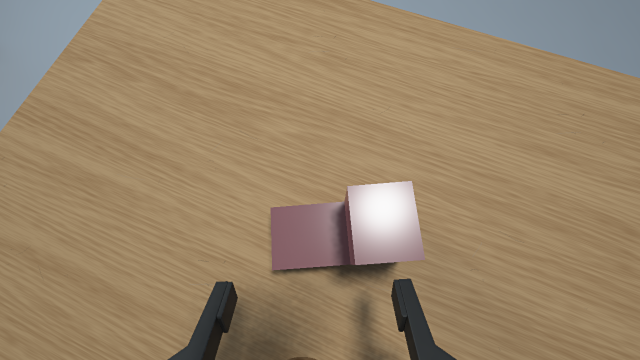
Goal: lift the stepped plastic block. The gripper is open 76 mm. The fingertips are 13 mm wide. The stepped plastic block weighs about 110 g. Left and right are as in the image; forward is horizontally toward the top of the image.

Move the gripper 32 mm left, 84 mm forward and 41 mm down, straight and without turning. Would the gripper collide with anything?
Yes
